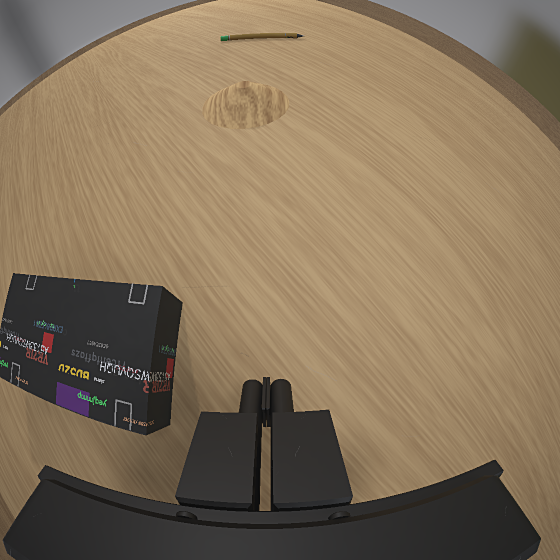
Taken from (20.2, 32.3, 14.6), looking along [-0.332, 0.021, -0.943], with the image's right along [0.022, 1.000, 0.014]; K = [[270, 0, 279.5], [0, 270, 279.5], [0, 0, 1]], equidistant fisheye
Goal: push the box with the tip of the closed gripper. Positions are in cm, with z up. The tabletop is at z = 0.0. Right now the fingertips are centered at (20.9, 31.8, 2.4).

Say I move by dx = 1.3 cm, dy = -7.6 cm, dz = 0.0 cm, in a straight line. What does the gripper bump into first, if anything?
The box

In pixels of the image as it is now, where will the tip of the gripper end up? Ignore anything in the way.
(115, 402)

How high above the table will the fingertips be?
2.4 cm

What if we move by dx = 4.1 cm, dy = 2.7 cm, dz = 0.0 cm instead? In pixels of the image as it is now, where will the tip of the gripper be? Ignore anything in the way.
(328, 469)
